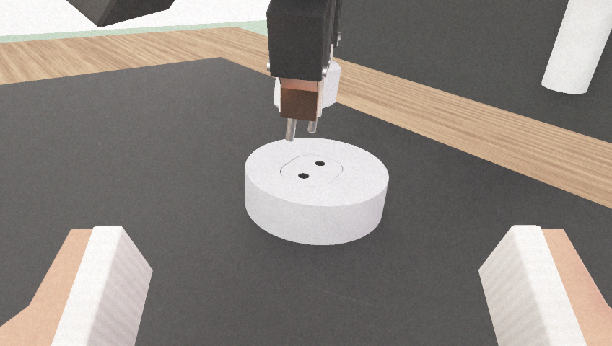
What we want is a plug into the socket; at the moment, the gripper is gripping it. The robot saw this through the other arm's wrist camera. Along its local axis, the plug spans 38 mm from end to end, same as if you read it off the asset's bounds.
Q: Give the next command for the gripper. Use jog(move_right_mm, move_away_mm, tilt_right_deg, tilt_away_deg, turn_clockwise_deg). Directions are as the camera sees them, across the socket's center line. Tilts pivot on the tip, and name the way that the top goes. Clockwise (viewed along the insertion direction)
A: jog(7.5, 12.6, -3, -1, -6)
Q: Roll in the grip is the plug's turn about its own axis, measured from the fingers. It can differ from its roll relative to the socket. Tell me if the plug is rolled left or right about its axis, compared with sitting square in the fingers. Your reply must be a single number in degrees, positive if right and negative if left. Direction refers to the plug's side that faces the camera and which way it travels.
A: -29
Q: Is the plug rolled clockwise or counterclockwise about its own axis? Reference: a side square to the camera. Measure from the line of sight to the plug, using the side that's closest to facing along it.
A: clockwise
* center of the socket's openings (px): (312, 169)
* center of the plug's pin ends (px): (300, 135)
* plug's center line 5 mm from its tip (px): (302, 126)
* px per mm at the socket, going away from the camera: 0.8
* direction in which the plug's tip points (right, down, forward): [-0.13, 0.88, 0.46]
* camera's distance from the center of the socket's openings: 23.9 cm
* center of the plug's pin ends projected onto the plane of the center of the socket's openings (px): (297, 179)
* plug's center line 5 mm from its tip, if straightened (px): (301, 126)
